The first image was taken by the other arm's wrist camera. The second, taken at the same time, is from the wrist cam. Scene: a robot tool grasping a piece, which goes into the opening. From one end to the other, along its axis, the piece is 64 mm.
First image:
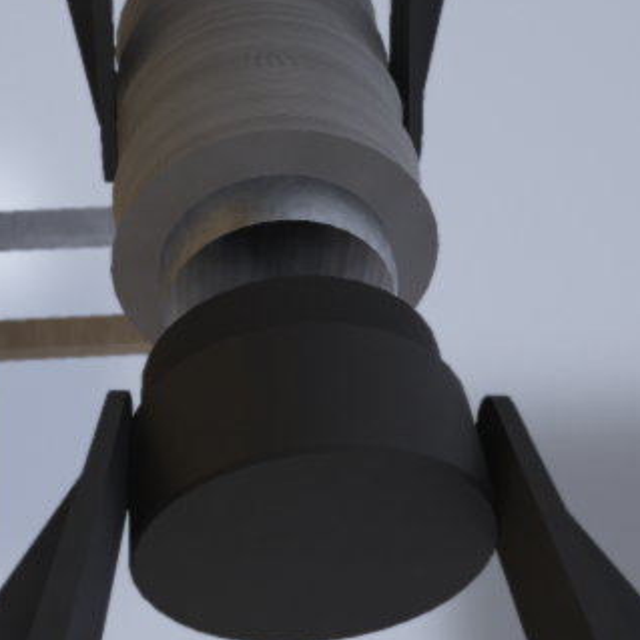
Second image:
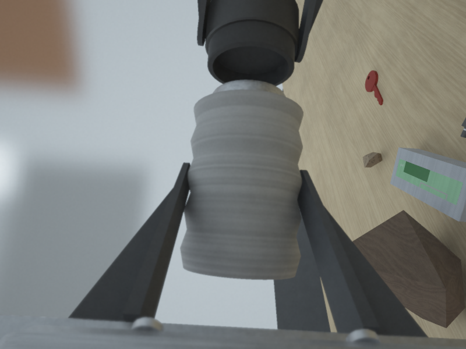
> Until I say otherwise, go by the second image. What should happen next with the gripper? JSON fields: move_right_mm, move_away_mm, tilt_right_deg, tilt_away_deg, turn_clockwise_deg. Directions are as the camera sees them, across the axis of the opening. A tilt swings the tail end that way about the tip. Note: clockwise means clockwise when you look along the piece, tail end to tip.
{"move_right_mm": 0.0, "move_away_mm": 0.0, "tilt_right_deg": 0, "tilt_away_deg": 0, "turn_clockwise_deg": 0}
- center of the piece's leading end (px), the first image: (280, 309)
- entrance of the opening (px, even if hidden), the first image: (290, 383)
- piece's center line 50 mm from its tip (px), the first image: (250, 82)
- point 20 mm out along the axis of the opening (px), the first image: (274, 266)
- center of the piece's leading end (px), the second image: (248, 98)
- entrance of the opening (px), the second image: (250, 70)
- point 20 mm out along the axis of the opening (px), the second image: (247, 117)
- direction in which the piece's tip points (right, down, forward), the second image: [0.06, -0.98, 0.19]
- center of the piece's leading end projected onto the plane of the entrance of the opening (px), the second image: (250, 70)
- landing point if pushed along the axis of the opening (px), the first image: (290, 383)

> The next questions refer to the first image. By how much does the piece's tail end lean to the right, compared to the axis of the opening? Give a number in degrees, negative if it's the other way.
0.4
